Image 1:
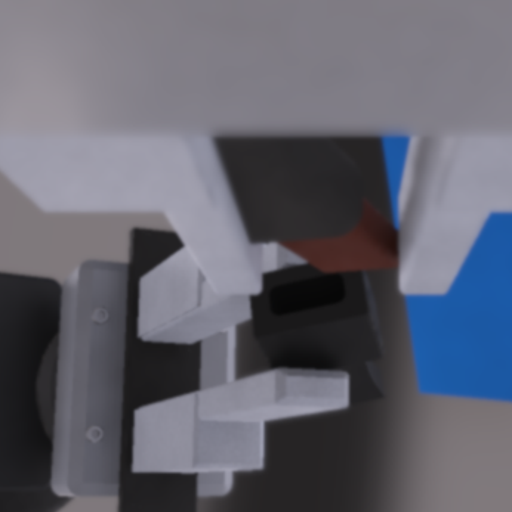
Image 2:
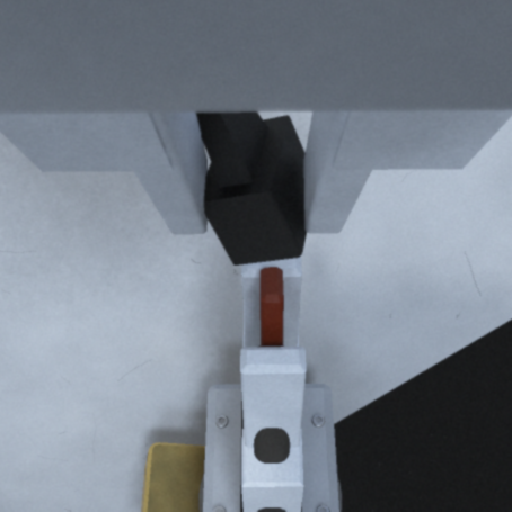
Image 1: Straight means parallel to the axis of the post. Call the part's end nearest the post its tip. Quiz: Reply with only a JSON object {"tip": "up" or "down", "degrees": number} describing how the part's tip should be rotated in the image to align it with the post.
{"tip": "down", "degrees": 20.6}

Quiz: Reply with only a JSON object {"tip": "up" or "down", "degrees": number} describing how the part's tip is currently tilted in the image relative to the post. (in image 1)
{"tip": "up", "degrees": 20.6}

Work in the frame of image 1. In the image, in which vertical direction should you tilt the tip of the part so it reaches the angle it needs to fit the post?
Down

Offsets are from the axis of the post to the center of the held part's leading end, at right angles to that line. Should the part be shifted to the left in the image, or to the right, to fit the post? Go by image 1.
It should be shifted to the right.

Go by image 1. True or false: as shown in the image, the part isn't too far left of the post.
False

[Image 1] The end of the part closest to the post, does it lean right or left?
It leans right.
